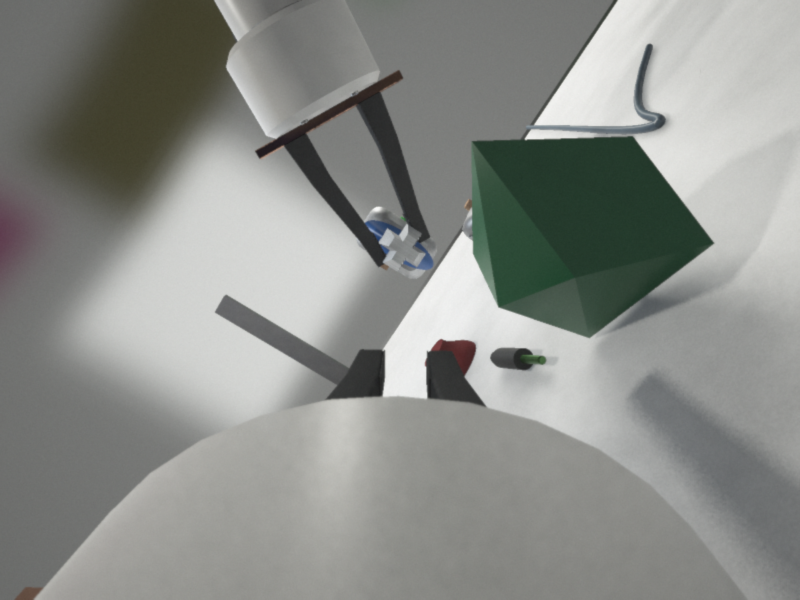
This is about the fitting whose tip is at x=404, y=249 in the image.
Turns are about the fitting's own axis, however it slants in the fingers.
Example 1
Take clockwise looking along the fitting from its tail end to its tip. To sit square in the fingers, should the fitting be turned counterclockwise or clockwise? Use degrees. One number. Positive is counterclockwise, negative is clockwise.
28
